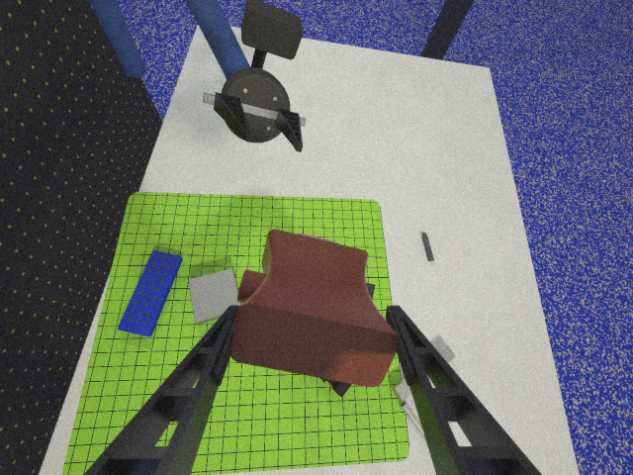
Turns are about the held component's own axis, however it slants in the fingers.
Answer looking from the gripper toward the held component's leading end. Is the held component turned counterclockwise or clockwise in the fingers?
clockwise
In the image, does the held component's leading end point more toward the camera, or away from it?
away
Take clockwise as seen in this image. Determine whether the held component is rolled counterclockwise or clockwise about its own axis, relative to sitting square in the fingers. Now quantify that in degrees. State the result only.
clockwise, 14.6°
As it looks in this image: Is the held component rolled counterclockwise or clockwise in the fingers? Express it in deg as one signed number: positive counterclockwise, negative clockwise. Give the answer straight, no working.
-14.6
